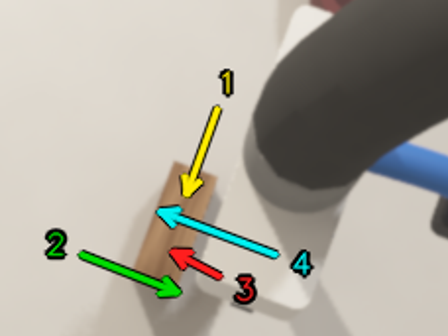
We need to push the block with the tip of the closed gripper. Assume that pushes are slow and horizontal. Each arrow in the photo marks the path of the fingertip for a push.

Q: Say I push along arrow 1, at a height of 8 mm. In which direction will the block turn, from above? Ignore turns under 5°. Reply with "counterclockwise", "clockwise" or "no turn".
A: no turn
